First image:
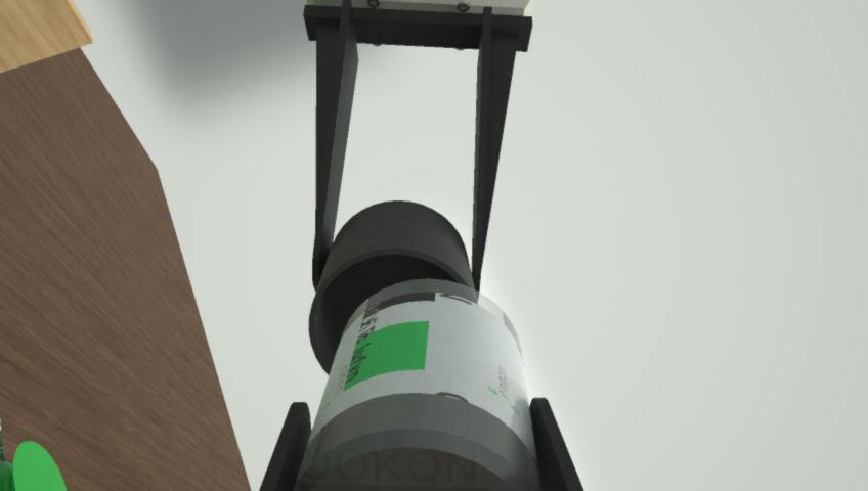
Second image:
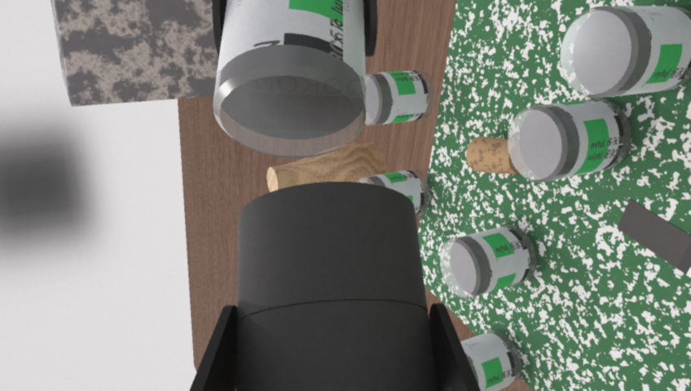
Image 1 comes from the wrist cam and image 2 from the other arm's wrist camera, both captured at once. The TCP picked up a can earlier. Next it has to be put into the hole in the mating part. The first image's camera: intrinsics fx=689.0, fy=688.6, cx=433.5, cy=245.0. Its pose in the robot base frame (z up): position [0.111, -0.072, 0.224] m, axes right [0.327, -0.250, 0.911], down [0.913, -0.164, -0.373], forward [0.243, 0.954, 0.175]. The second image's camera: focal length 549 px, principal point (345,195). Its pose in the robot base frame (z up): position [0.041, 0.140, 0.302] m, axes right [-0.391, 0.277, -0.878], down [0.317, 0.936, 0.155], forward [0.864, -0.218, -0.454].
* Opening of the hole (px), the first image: (395,329)
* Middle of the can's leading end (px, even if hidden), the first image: (430,356)
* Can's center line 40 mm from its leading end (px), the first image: (420,473)
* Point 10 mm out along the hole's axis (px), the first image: (394,346)
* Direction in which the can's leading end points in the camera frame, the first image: [0.04, -0.40, 0.92]
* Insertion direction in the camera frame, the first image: [-0.03, -0.33, 0.94]
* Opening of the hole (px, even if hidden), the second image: (327,218)
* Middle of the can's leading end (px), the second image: (290,121)
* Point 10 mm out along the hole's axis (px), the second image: (325,185)
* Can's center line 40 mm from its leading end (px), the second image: (295,18)
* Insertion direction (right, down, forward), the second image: [0.07, 0.91, -0.40]
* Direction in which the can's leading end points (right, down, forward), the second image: [0.00, 0.88, -0.47]
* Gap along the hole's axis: 28 mm
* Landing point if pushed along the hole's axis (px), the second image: (292,211)
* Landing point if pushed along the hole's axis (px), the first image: (428,308)
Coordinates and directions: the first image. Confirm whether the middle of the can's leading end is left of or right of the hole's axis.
Right
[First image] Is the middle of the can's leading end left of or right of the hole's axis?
Right
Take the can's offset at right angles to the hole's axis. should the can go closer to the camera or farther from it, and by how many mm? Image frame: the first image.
farther from the camera, 7 mm
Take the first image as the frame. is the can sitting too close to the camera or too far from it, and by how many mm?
too close to the camera, 7 mm
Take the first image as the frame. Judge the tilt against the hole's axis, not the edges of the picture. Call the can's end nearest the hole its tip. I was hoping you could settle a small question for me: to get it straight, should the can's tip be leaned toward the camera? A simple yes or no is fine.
No
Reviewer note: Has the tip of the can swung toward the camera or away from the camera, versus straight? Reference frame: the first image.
The tip has swung 4° toward the camera.
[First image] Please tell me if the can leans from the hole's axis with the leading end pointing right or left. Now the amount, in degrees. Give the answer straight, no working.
Right, 4°
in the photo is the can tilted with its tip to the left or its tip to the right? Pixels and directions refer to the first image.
right
